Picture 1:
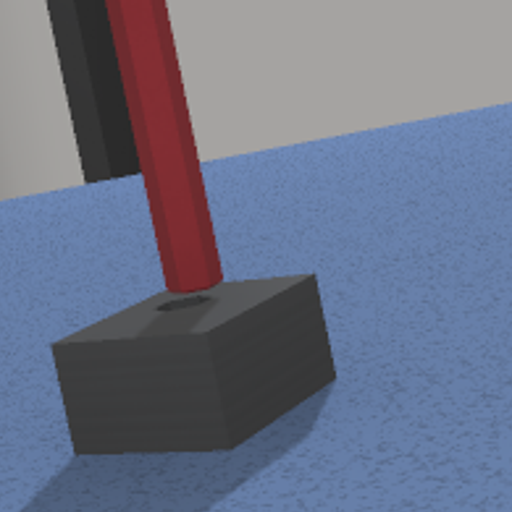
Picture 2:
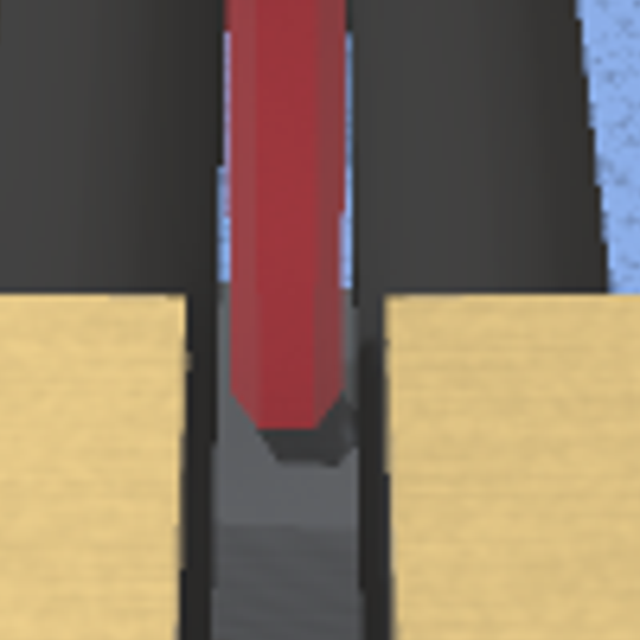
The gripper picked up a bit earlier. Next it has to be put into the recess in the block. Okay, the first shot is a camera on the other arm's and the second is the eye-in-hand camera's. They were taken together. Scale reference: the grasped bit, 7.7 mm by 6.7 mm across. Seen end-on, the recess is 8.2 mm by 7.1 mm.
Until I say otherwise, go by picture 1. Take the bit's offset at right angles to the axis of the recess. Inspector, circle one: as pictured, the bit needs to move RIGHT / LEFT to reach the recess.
Left
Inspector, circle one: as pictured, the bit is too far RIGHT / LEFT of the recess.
Right
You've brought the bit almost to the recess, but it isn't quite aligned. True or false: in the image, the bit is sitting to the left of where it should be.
False
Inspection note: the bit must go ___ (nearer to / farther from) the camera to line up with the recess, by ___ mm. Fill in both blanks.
Nearer to, 0.8 mm
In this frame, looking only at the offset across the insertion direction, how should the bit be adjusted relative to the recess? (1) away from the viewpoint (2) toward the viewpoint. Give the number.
2
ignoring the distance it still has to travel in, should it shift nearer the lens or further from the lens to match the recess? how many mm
nearer the lens, 0.8 mm
